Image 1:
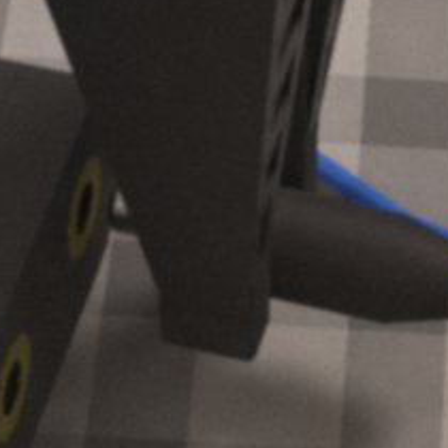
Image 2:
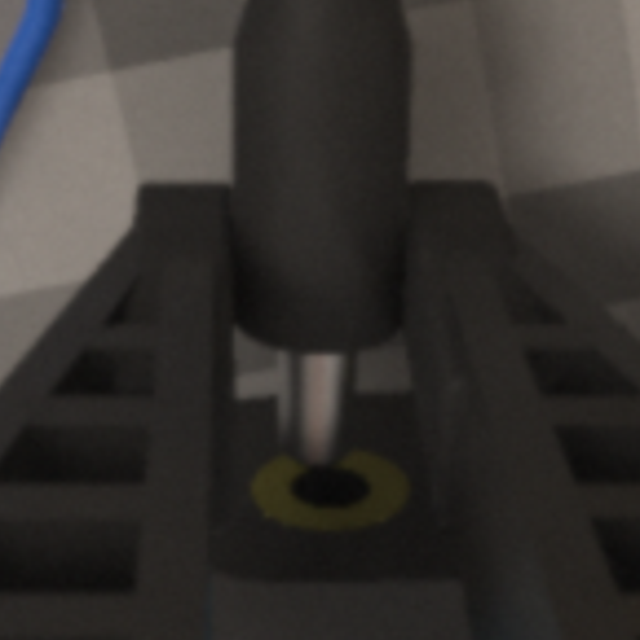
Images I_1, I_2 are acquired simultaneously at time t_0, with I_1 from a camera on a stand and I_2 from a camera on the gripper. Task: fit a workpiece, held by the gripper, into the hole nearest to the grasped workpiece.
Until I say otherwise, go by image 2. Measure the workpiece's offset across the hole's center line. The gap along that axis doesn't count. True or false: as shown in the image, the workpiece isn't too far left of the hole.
False
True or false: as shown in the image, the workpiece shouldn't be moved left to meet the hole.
True
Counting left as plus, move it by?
-1.0 mm
